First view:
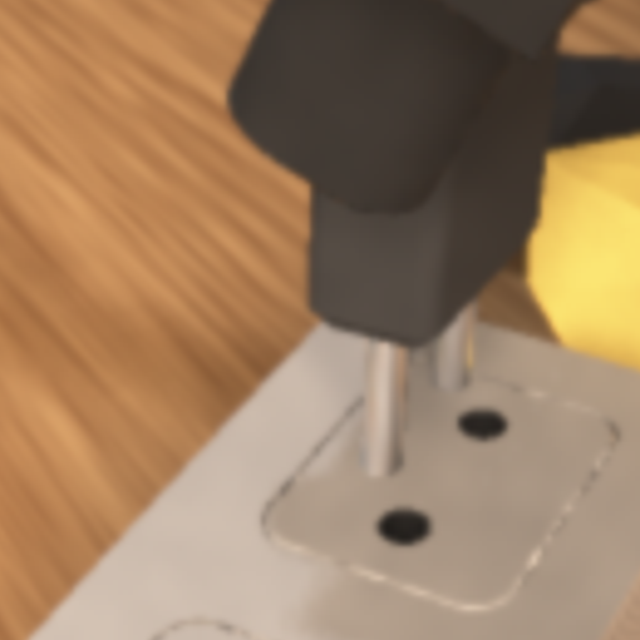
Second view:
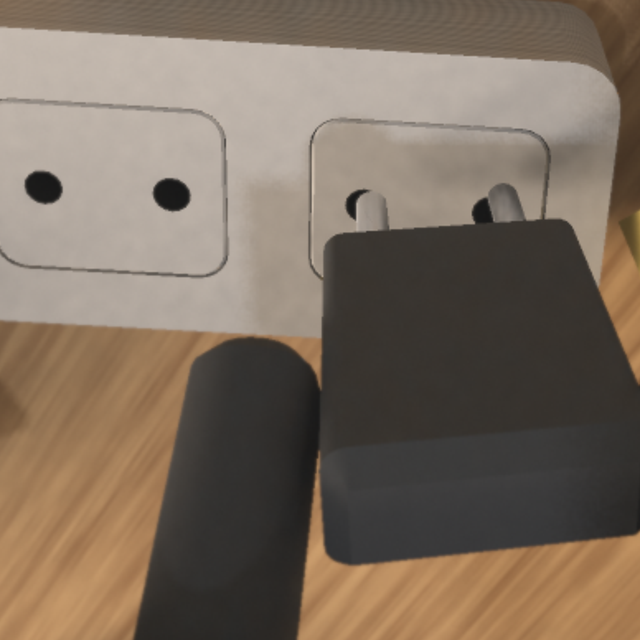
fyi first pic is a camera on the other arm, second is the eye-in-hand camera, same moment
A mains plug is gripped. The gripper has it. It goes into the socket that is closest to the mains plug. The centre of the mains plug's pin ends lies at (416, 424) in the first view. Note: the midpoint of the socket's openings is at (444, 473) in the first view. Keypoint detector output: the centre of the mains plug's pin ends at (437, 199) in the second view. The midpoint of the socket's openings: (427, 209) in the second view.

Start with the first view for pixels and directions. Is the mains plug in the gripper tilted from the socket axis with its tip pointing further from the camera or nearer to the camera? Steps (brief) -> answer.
If it were straight, the mains plug would be seen about 52° from end-on
It's seen about 59° from end-on
Its back end leans 59 - 52 = 7° further from the camera, so its tip points nearer to the camera
=> nearer
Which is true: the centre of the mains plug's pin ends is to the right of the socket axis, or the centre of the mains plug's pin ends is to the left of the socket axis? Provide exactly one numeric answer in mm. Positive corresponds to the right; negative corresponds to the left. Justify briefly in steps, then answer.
Tip at (416, 424), socket at (444, 473)
Gap along the axis ≈ 4.0 mm
Pushed straight in, it lands at (415, 454)
Its miss has a component of 29.4 px to the left
Scale that way ≈ 9.37 px/mm
Offset = 29.4 / 9.37 = 3.1 mm
=> -3.1
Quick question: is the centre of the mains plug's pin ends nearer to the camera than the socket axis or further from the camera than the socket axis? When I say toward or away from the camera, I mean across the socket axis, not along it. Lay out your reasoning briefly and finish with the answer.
The first view: tip at (416, 424), socket at (444, 473)
The second view: tip at (437, 199), socket at (427, 209)
Let g be the gap along the axis, d the offset away from the first view's camera, and s the offset to the right in the first view
s ≈ -3.1 mm
In the first view it looks 5.0 mm out along the axis: 0.77 g + 0.64 d + 0.01 s = 5.0
In the second view it looks 1.3 mm across the axis (right is positive): 0.89 d + 0.46 s = 1.3
Solving: g = 4.0 mm, d = 3.1 mm
=> further
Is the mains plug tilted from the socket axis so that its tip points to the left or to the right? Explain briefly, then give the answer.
Tip at (416, 424)
20 mm back along its center line: (429, 254)
If it were straight, that would be at (419, 266)
The difference has a component of 10.3 px to the right
At about 10.1 px/mm, that's 10.3 / 10.1 = 1.0 mm
Its back end leans asin(1.0 / 20) = 3° that way, so its tip points to the left
=> left
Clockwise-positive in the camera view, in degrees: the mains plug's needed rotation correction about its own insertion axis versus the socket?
4°
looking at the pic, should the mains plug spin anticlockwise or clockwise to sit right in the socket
clockwise
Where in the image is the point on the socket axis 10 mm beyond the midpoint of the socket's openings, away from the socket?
(447, 398)
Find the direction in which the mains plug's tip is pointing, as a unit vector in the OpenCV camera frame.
[-0.06, 0.74, 0.67]
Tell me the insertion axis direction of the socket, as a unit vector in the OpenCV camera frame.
[-0.01, 0.66, 0.75]
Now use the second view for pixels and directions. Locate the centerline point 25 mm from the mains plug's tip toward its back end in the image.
(456, 299)
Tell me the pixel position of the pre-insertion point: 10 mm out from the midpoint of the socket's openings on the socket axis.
(424, 245)
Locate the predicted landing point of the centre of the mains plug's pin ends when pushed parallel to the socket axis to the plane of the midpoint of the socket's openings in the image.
(438, 185)
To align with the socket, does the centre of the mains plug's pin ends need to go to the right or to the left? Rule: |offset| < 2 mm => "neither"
neither
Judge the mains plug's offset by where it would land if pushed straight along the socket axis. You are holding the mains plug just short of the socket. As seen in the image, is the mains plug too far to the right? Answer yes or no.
Yes
